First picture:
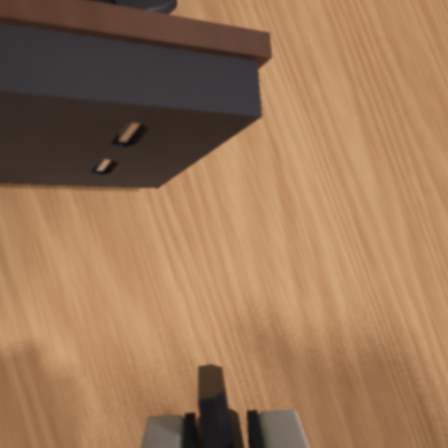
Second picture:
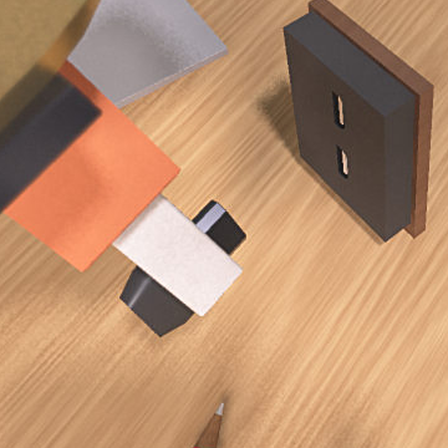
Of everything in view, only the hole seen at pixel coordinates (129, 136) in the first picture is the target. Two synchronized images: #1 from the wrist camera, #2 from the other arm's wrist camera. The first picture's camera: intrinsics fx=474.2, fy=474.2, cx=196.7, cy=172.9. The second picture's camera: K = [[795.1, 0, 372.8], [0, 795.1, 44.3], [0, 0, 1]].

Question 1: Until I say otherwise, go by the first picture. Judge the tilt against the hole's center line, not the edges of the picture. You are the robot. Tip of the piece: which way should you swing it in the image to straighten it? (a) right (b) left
a
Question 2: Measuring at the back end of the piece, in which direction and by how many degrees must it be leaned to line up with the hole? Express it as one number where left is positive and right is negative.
+6°
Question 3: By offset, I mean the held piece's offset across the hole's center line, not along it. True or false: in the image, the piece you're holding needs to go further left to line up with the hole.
True
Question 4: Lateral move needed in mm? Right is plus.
-13 mm
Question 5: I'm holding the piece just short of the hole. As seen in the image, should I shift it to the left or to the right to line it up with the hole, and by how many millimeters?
To the left, 13 mm
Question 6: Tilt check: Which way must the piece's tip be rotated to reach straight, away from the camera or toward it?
The tip must be rotated 11° away from the camera.
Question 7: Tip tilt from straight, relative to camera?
11° toward the camera.
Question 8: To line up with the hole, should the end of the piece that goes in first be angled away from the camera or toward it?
away
